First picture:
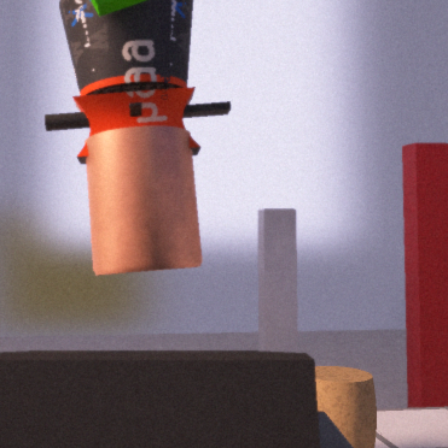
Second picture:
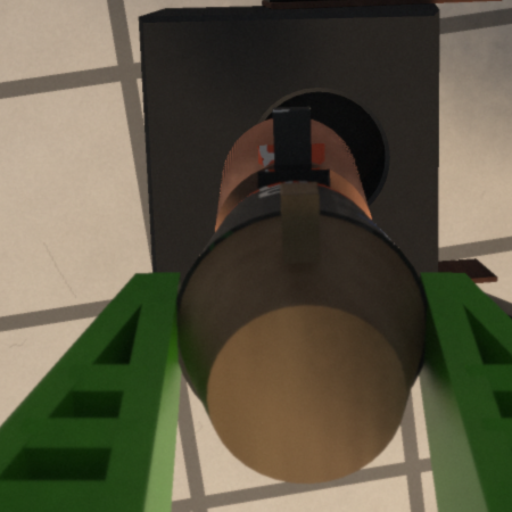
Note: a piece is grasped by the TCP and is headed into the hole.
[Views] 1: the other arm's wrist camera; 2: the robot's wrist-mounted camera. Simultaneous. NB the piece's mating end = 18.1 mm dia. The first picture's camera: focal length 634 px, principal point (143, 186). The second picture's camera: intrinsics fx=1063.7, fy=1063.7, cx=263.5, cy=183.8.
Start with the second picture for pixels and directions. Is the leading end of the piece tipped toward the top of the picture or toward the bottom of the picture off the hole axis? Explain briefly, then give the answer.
Leading end at (289, 180)
50 mm back along its center line: (302, 346)
If it were straight, that would be at (241, 305)
The difference has a component of 41.2 px toward the bottom of the picture
At about 10.69 px/mm, that's 41.2 / 10.69 = 3.9 mm
Its back end leans asin(3.9 / 50) = 4° that way, so its leading end points toward the top of the picture
=> Up

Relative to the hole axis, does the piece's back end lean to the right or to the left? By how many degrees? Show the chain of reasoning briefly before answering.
Leading end at (289, 180)
50 mm back along its center line: (302, 346)
If it were straight, that would be at (241, 305)
The difference has a component of 60.8 px to the right
At about 11.27 px/mm, that's 60.8 / 11.27 = 5.4 mm
Its back end leans asin(5.4 / 50) = 6° that way, so its leading end points to the left
=> Right, 6°

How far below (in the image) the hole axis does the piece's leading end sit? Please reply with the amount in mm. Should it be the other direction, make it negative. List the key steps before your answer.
Leading end at (289, 180), hole at (318, 157)
Gap along the axis ≈ 12.9 mm
Pushed straight in, it lands at (297, 160)
Its miss has a component of 3.5 px toward the bottom of the picture
Scale that way ≈ 6.75 px/mm
Offset = 3.5 / 6.75 = 0.5 mm
=> 0.5
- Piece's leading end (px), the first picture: (148, 270)
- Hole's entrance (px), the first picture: (151, 351)
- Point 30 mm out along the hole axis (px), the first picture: (150, 166)
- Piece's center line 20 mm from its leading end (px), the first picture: (138, 152)
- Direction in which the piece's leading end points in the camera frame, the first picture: [0.08, 0.99, -0.14]
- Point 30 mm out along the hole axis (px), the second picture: (304, 208)
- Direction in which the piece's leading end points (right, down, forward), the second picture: [0.00, -0.30, 0.95]
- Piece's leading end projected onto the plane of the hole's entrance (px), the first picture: (148, 351)

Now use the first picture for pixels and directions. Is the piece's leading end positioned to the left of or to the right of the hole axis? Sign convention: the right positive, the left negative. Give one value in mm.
-0.4
